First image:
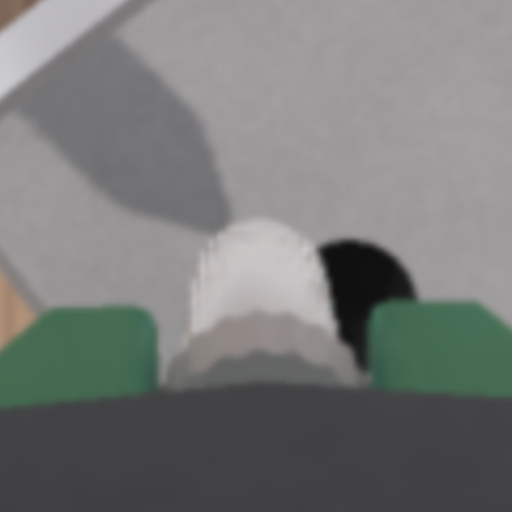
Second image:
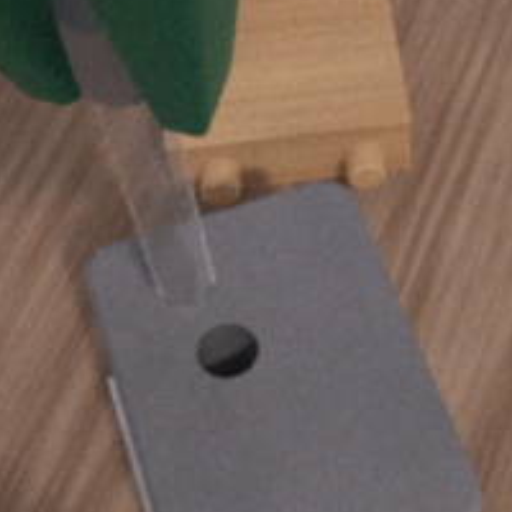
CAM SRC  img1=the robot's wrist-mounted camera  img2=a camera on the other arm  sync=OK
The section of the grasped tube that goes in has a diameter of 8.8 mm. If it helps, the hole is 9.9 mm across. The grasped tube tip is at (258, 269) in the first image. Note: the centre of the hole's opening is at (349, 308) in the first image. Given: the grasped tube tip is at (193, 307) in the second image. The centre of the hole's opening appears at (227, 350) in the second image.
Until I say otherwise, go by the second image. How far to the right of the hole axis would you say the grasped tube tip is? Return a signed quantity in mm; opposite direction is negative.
-3.4
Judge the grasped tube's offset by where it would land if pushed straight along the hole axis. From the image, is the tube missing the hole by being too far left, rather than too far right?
Yes
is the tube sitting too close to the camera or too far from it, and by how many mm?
too far from the camera, 6.4 mm
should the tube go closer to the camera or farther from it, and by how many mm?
closer to the camera, 6.4 mm
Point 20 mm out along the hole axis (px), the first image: (359, 352)
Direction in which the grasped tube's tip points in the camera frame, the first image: [0.01, -0.05, 1.00]
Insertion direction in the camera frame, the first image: [0.02, -0.05, 1.00]
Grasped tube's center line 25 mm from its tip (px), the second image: (166, 217)
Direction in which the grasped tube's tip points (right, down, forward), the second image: [0.02, 0.45, 0.89]
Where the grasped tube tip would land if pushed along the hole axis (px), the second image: (197, 322)
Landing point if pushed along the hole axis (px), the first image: (258, 261)
